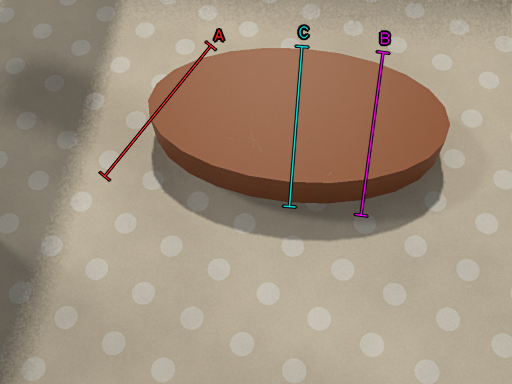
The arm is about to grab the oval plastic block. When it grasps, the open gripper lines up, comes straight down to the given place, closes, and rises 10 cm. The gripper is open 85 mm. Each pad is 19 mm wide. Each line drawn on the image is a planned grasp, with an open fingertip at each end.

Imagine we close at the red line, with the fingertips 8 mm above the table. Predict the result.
It slips out as the fingers close.
